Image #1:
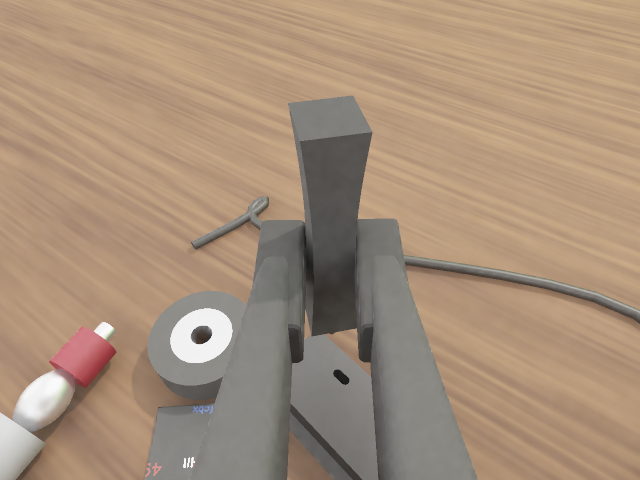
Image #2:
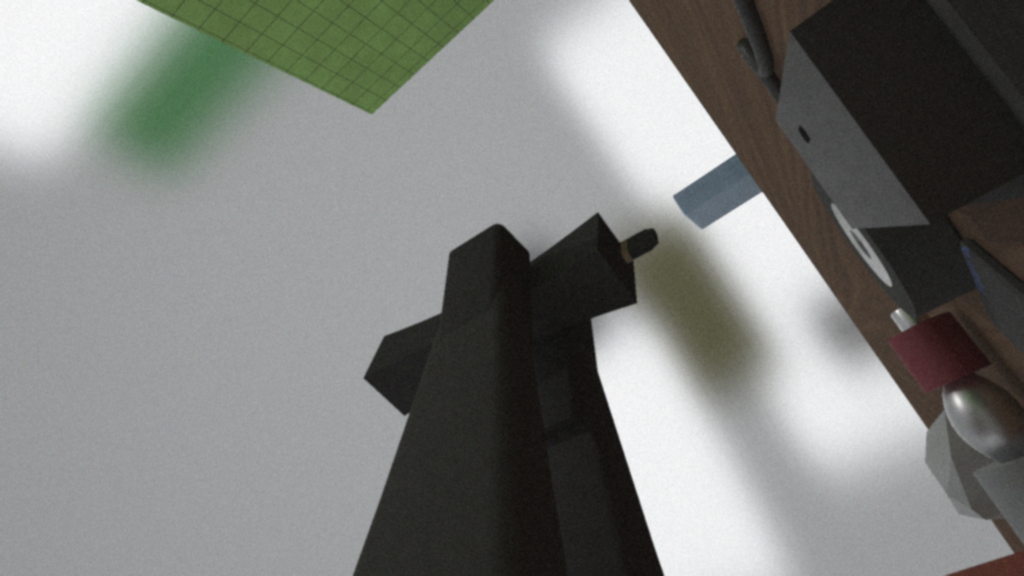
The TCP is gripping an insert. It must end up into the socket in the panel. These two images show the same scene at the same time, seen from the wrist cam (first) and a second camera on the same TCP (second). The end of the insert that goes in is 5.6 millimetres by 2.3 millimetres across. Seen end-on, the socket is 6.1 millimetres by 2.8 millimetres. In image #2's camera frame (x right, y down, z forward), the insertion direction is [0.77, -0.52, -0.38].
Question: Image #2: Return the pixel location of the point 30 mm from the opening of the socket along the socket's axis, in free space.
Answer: (634, 243)
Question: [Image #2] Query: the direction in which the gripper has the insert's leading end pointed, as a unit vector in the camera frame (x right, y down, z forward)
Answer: [0.79, -0.44, -0.42]
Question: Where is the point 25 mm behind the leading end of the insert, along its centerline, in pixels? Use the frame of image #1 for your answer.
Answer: (330, 264)
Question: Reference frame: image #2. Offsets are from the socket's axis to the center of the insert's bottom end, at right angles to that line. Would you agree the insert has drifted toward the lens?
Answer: No
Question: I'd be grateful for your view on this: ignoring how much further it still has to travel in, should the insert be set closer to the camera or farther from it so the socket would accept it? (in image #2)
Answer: closer
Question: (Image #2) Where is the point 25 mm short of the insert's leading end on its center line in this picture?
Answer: (537, 298)
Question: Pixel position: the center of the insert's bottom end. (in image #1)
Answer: (330, 328)
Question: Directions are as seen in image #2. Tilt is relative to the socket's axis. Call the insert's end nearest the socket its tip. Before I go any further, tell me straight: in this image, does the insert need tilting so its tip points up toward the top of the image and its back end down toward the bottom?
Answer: Yes
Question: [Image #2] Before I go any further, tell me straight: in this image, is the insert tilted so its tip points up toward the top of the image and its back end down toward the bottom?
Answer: No
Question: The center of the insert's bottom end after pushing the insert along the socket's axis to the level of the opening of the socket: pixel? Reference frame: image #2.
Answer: (804, 139)
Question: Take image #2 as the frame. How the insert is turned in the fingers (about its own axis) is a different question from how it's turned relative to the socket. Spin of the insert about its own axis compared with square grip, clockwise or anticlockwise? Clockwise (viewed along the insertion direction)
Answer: anticlockwise
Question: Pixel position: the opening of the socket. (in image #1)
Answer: (341, 376)
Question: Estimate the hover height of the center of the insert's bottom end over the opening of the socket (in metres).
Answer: 0.0266
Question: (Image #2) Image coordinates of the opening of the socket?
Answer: (804, 134)
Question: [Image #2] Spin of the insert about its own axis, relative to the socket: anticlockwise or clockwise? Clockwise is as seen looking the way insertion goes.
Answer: clockwise
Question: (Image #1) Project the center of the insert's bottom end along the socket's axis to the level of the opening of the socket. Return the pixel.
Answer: (334, 372)
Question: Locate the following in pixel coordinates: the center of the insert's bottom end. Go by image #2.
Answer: (655, 235)
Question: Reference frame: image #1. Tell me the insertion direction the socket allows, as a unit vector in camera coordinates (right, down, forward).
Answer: [0.06, 0.66, 0.75]
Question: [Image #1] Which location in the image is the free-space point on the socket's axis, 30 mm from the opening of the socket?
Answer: (338, 326)
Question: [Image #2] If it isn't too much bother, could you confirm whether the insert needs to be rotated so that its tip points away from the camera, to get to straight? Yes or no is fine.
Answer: Yes
